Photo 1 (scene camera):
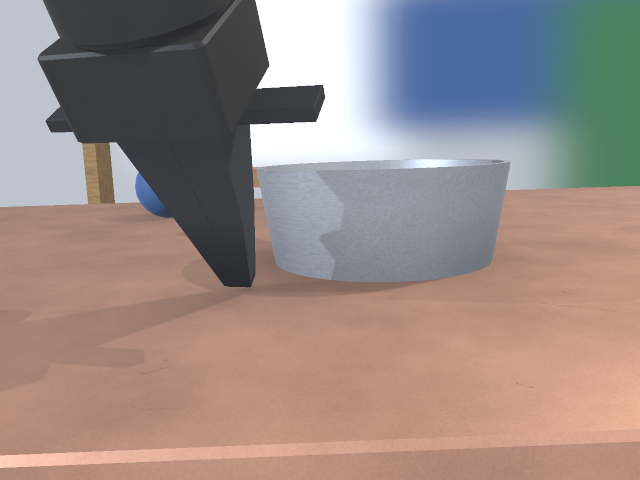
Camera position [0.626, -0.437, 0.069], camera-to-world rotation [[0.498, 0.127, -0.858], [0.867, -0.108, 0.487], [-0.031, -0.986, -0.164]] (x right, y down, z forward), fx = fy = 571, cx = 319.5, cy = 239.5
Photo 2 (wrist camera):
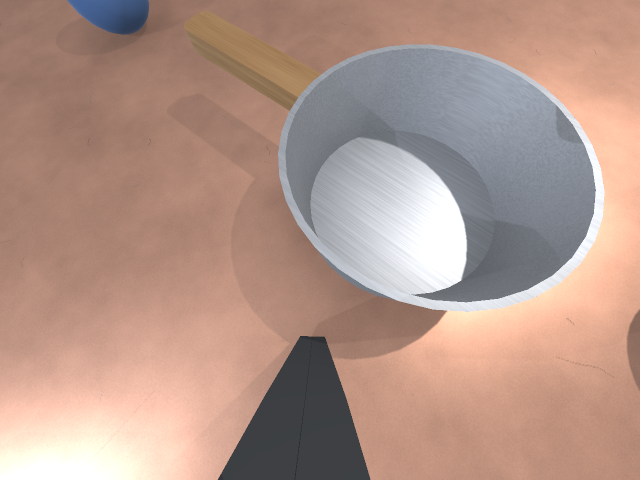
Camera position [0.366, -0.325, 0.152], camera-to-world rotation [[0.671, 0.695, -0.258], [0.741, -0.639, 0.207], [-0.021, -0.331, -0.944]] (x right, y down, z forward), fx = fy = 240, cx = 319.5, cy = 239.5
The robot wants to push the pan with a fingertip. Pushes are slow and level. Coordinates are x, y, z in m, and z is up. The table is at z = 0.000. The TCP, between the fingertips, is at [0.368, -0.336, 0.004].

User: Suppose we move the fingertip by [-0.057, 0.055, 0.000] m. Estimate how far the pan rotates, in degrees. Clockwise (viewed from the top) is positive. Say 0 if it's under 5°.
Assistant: 17

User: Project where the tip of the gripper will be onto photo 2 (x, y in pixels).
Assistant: [317, 214]

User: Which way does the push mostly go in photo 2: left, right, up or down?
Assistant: up

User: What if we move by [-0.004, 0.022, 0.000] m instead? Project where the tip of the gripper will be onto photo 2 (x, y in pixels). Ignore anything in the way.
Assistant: [336, 309]

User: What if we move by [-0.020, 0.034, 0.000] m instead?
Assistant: [332, 275]
